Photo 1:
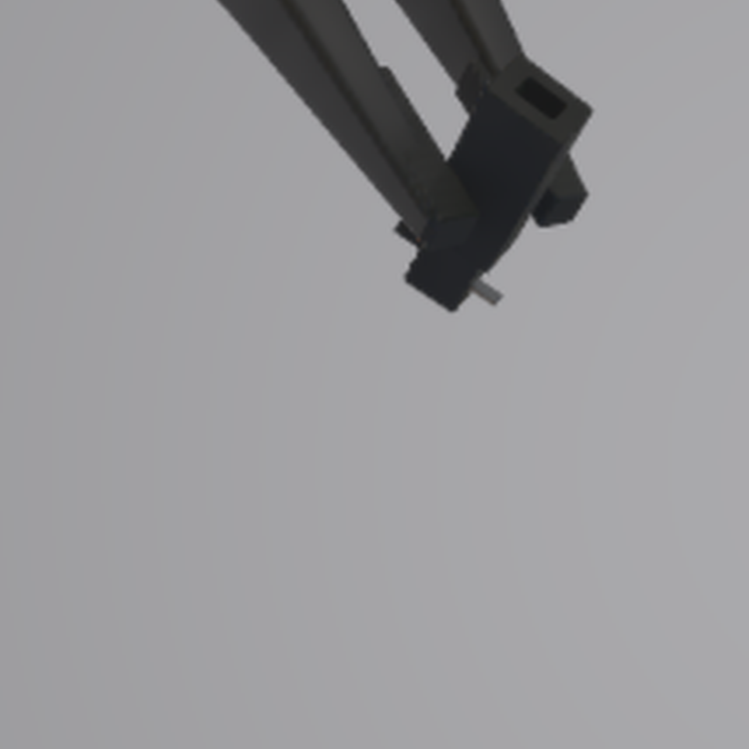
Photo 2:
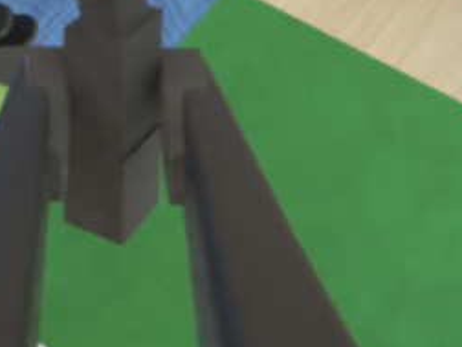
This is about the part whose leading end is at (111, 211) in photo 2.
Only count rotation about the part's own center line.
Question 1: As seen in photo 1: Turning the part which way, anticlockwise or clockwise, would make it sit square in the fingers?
Clockwise

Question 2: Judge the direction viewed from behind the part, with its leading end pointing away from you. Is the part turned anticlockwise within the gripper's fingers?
No
